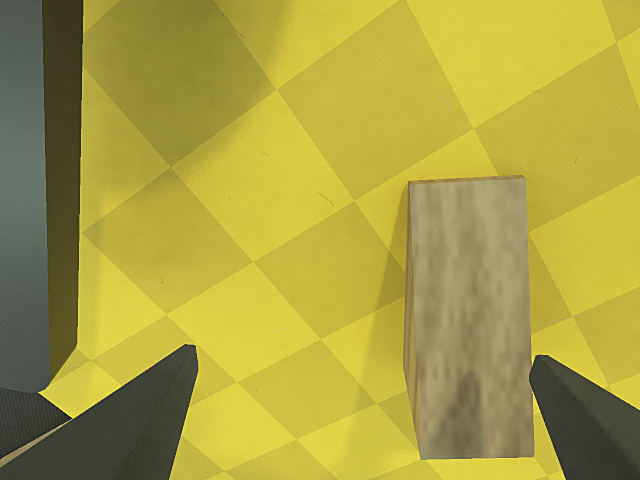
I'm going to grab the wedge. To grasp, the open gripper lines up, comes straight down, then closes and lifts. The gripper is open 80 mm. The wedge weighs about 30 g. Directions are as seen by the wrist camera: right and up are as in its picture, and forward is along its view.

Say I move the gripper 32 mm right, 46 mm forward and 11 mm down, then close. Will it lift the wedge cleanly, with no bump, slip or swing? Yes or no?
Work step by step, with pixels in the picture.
Open fingertips: (328, 353) and (563, 360)
Their height above the table: 7 mm
Way in: clear.
The fingers overlap it by 29 mm from their tips.
Width at the pads: 32 mm
Once gripped, the pads press on it head-on.
Weight: about 30 g
Center of mass: (462, 333), 16 mm horizontally from the middle of where it's gripped
The pads can hold that.
Answer: Yes
